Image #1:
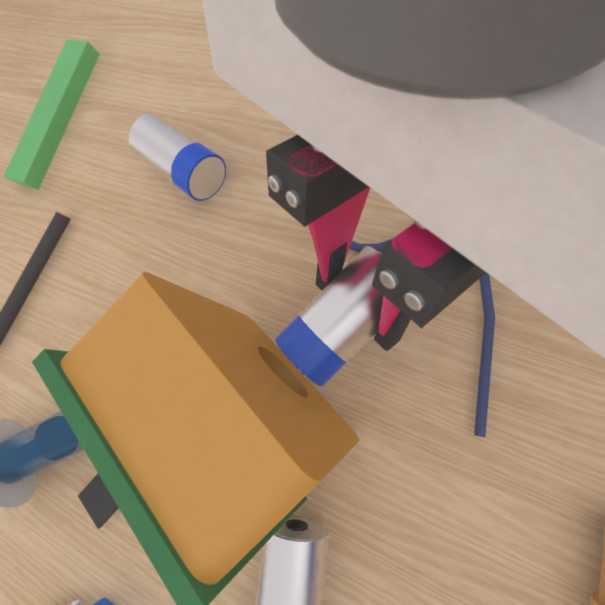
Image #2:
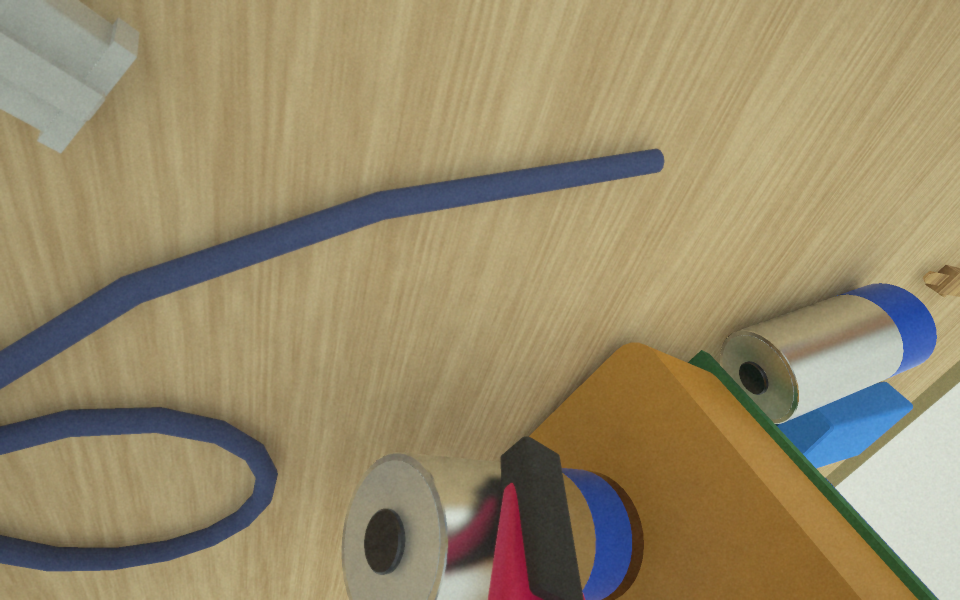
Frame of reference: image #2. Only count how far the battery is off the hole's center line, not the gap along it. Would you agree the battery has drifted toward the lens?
Yes

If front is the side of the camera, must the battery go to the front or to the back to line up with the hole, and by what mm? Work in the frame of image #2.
To the back, 2.3 mm.
